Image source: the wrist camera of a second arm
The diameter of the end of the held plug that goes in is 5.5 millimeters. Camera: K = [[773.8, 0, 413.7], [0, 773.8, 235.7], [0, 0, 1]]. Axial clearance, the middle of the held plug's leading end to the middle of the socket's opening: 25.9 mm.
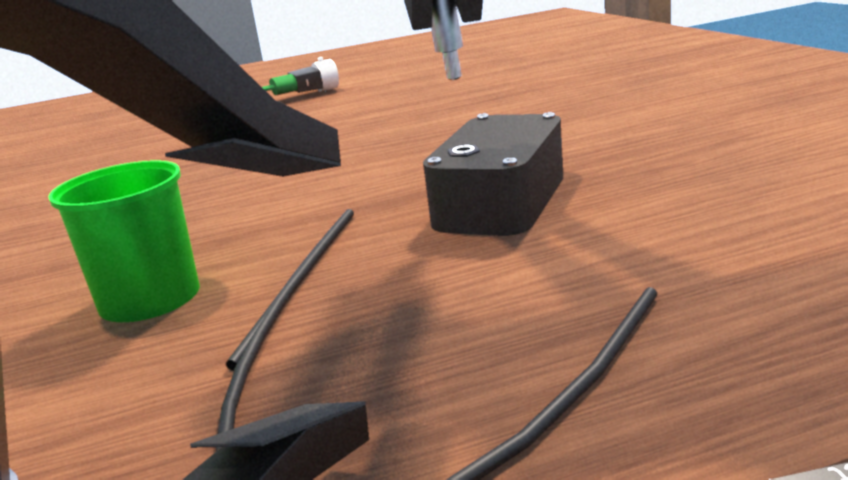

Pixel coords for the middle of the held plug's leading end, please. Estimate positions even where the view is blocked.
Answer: (454, 78)
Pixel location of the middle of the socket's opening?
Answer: (463, 149)
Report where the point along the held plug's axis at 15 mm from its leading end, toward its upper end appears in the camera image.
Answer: (447, 37)
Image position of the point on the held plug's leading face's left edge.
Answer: (449, 79)
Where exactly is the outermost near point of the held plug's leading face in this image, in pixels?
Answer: (454, 80)
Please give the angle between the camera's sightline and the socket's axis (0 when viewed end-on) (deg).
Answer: 73
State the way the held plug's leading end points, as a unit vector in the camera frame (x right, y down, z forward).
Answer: [0.20, 0.90, 0.40]
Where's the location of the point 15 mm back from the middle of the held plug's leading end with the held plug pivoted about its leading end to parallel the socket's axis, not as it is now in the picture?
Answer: (450, 36)
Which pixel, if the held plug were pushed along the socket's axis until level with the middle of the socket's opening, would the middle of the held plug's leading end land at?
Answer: (461, 147)
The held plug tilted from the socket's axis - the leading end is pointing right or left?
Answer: Right
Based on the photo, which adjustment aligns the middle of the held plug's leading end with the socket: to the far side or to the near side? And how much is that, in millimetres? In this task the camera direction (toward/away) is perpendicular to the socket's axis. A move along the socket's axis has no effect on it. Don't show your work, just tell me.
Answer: 2 mm to the near side
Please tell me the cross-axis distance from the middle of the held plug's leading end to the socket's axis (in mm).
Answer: 2
